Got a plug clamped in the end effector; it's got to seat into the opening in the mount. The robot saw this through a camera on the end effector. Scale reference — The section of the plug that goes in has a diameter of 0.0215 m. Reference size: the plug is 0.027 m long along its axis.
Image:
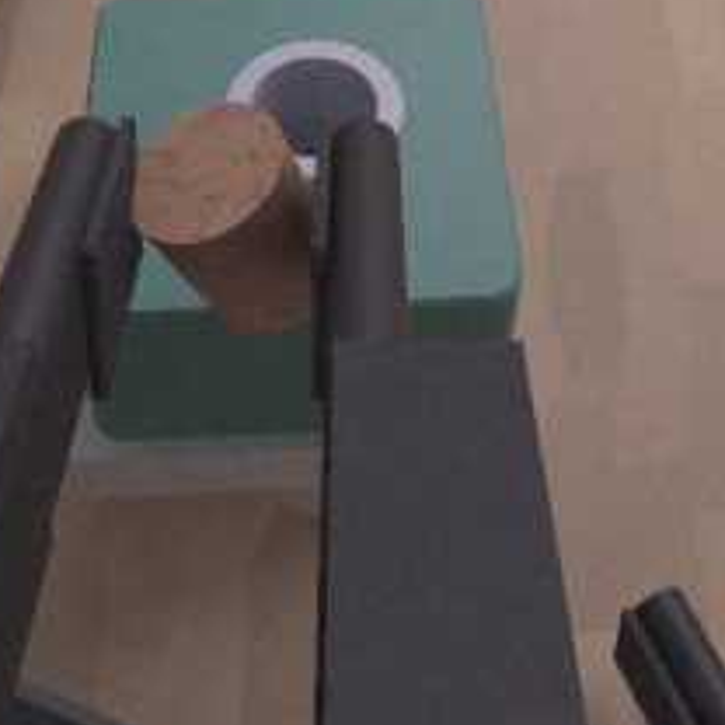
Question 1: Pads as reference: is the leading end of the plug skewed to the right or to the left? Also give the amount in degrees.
19° right
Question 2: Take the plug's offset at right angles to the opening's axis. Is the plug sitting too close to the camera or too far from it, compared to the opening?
Too close
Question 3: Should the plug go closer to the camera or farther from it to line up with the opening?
Farther
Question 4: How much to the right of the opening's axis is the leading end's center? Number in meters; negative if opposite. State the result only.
-0.007
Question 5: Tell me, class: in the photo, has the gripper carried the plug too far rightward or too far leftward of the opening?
It has carried it too far leftward.
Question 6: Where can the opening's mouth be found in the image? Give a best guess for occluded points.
[314, 105]
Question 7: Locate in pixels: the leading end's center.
[276, 275]
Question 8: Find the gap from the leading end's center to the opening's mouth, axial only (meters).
0.009
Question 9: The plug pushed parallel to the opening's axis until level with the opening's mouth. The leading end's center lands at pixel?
[278, 307]
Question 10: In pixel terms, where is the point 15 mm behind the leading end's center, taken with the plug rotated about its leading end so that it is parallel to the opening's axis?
[273, 214]
